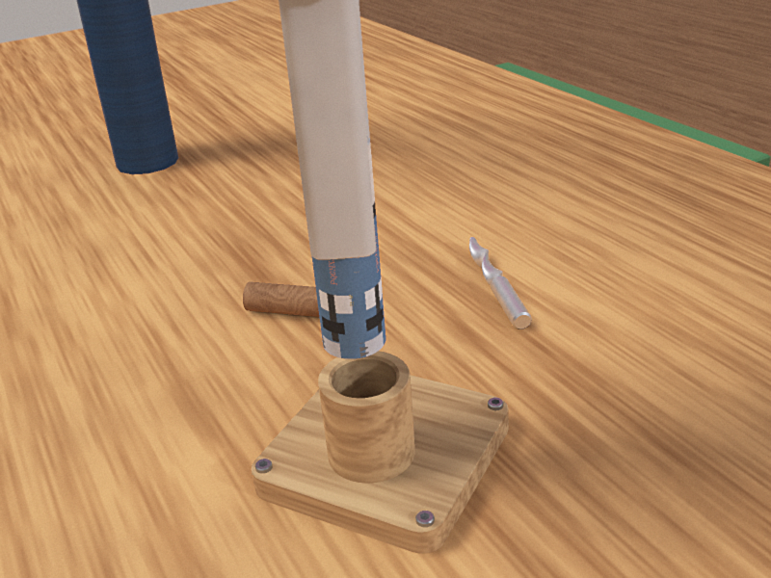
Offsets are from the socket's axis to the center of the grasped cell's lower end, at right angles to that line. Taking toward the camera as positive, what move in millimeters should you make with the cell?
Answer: 3.5 mm
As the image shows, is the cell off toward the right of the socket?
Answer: No
